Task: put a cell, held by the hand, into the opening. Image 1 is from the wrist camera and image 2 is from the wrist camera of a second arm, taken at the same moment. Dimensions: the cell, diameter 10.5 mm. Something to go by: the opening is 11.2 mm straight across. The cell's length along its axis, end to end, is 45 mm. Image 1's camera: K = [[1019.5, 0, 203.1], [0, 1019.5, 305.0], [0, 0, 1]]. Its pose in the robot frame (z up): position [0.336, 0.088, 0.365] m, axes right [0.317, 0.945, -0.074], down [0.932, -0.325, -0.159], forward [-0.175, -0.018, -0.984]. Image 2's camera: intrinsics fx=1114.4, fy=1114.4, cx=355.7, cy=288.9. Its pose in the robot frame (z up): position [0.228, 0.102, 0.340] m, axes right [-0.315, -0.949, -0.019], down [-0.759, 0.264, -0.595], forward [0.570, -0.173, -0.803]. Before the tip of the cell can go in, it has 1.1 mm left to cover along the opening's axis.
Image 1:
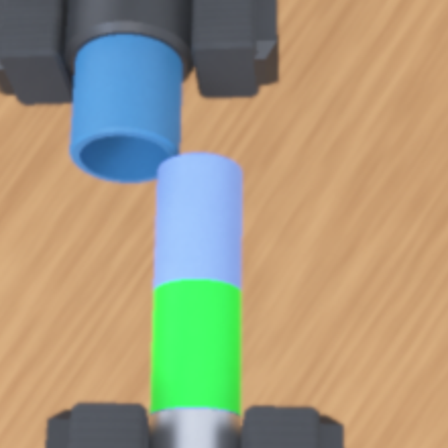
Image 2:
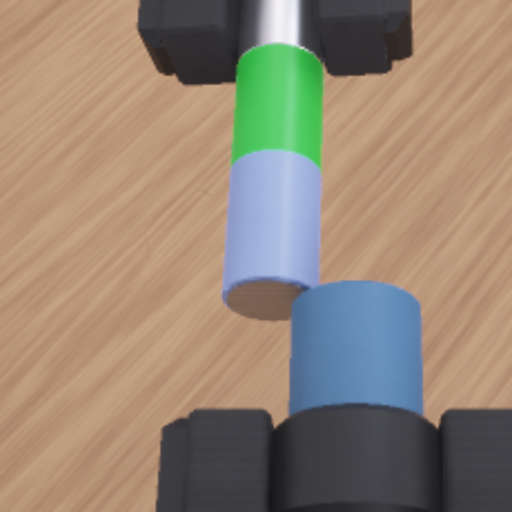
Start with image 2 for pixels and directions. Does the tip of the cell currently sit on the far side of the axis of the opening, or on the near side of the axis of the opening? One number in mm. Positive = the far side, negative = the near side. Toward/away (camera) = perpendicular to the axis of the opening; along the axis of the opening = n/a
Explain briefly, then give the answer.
Image 2: tip at (270, 302), opening at (356, 306)
Image 1: tip at (199, 169), opening at (124, 158)
Let g be the gap along the axis, d the offset away from image 2's camera, and s the offset to the right in image 2
s ≈ -9.2 mm
In image 2 it looks 0.4 mm out along the axis: 0.92 g - 0.4 d - 0.02 s = 0.4
In image 1 it looks 0.8 mm out along the axis: 0.87 g + 0.47 d + 0.11 s = 0.8
Solving: g = 1.1 mm, d = 1.9 mm
Answer: 1.9
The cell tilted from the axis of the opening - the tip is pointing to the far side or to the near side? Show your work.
Tip at (270, 302)
30 mm back along its center line: (280, 80)
If it were straight, that would be at (278, 72)
The difference has a component of 8.0 px to the far side
At about 4.92 px/mm, that's 8.0 / 4.92 = 1.6 mm
Its back end leans asin(1.6 / 30) = 3° that way, so its tip points to the near side
Answer: near side
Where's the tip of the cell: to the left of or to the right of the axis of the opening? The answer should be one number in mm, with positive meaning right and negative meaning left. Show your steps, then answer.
Tip at (270, 302), opening at (356, 306)
Gap along the axis ≈ 1.1 mm
Pushed straight in, it lands at (269, 311)
Its miss has a component of 86.2 px left
Scale that way ≈ 9.34 px/mm
Offset = 86.2 / 9.34 = 9.2 mm
Answer: -9.2
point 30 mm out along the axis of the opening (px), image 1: (113, 390)
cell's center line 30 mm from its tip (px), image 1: (195, 406)
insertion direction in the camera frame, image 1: [0.02, -0.93, 0.36]
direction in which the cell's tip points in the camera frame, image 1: [0.02, -0.95, 0.31]
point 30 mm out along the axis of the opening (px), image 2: (356, 72)
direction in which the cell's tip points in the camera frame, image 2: [0.00, 0.89, -0.47]
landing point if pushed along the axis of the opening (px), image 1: (200, 162)
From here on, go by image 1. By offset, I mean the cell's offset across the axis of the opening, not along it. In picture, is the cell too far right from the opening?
Yes
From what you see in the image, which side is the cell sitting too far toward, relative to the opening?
The right
